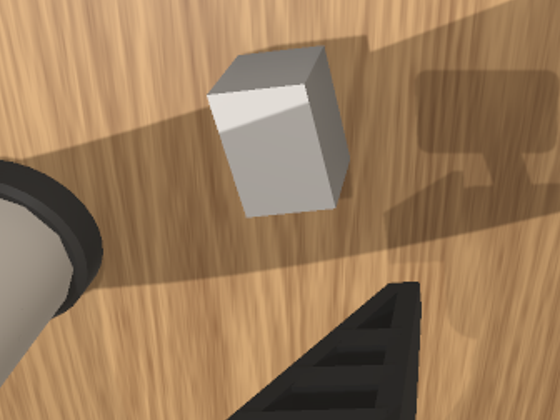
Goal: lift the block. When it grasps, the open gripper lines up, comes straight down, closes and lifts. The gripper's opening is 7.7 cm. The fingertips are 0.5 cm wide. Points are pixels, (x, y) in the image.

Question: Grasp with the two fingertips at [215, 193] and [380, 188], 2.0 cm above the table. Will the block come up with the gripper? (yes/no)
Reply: yes
